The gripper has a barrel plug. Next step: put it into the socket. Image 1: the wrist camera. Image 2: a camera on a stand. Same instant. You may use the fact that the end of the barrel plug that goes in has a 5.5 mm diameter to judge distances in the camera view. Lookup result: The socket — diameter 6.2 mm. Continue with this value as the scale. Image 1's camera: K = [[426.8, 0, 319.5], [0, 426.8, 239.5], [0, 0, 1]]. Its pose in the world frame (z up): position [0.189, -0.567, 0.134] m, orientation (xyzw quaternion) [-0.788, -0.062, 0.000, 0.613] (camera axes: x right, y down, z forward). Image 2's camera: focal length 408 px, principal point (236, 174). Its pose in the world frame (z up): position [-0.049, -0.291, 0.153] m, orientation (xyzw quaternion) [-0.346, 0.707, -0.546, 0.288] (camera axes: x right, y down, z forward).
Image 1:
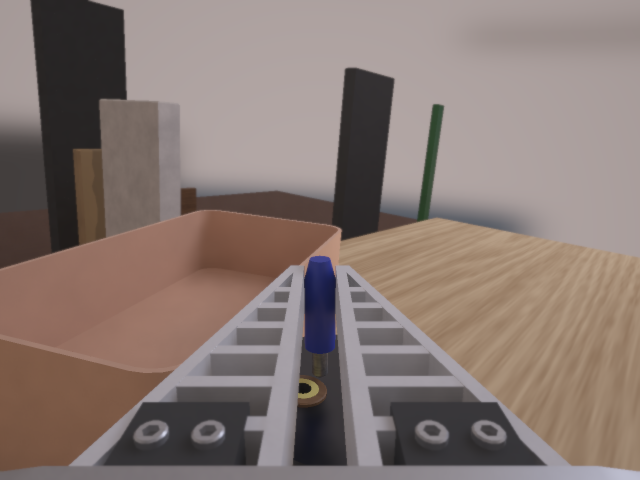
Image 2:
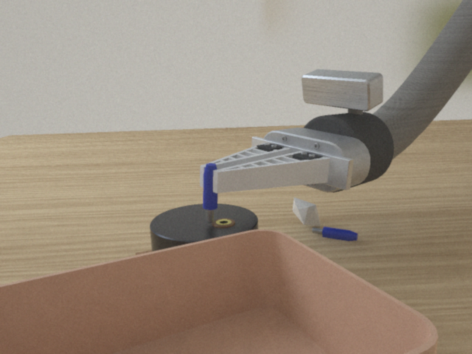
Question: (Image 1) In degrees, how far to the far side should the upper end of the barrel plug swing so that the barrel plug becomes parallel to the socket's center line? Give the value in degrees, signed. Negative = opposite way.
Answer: +2

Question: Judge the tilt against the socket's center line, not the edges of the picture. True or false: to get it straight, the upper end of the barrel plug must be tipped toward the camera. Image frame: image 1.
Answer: False

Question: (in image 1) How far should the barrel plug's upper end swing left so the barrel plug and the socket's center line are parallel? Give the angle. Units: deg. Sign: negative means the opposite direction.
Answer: -4

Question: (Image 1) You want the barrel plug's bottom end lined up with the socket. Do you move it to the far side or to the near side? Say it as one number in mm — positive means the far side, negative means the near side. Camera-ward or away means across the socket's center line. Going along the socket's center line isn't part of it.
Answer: -8

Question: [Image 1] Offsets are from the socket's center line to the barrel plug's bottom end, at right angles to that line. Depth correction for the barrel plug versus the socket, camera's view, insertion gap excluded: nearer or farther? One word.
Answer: nearer
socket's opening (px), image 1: (302, 388)
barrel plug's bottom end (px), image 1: (319, 374)
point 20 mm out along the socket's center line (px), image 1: (306, 332)
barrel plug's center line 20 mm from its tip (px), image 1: (319, 321)
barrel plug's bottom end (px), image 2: (209, 222)
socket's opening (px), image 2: (223, 222)
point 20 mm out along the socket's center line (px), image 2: (222, 195)
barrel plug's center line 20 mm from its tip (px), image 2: (210, 195)
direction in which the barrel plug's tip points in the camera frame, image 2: [-0.04, 0.96, 0.28]
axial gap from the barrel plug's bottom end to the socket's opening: 1 mm
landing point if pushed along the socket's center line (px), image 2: (209, 223)
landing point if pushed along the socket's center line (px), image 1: (319, 376)
